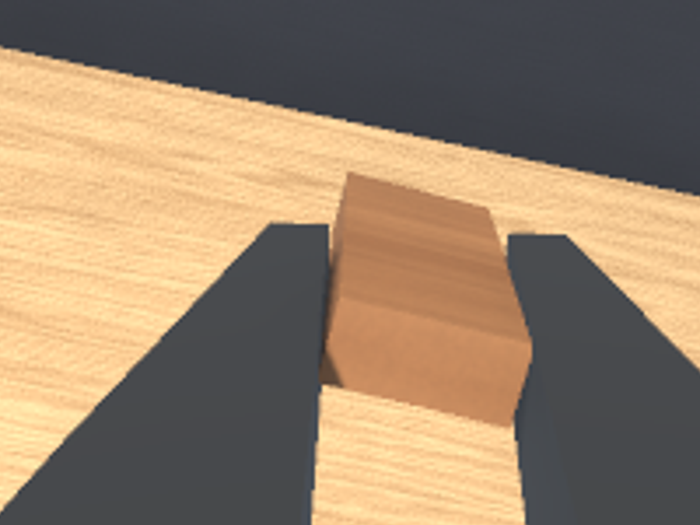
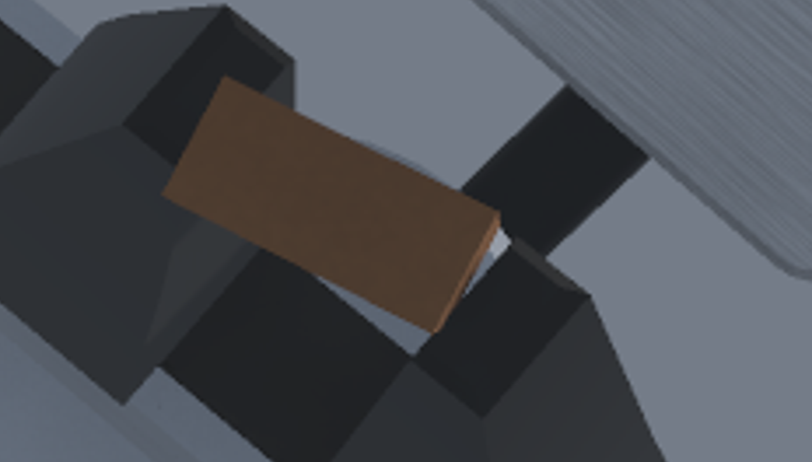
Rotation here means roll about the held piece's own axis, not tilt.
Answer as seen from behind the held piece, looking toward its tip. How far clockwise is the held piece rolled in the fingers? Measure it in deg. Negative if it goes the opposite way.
12
